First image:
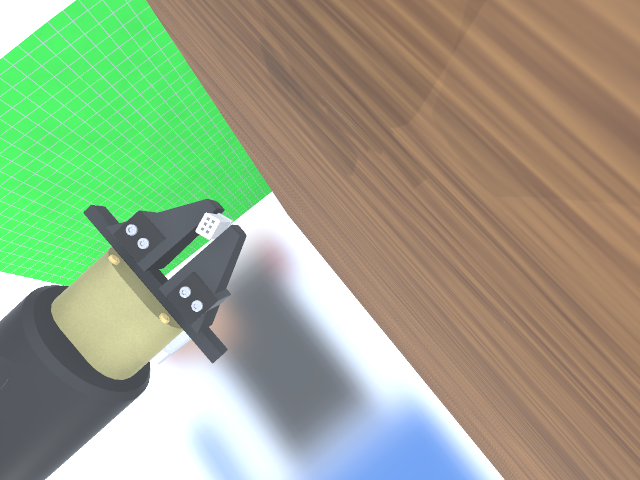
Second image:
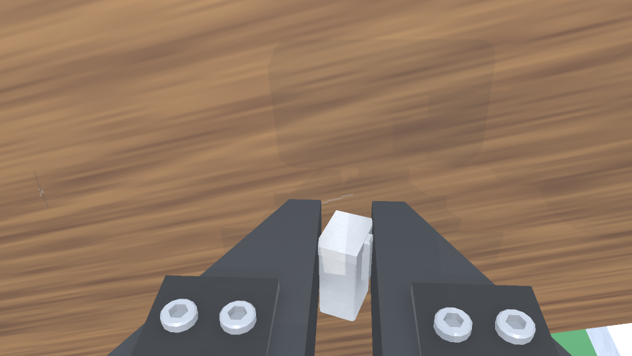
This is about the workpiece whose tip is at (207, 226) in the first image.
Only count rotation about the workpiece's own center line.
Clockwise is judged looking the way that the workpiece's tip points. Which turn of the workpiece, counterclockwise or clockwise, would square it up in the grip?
counterclockwise
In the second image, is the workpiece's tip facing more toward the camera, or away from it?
away
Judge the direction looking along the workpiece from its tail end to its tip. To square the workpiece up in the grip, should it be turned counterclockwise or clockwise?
counterclockwise
